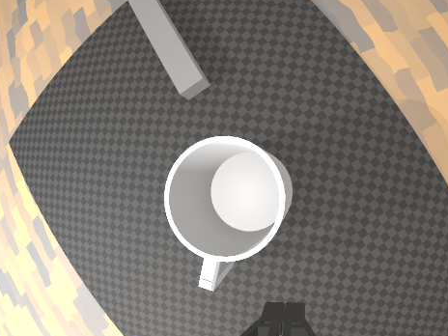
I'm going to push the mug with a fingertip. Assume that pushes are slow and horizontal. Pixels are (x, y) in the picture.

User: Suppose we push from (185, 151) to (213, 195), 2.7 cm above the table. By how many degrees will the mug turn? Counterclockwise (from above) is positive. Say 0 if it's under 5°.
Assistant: 8
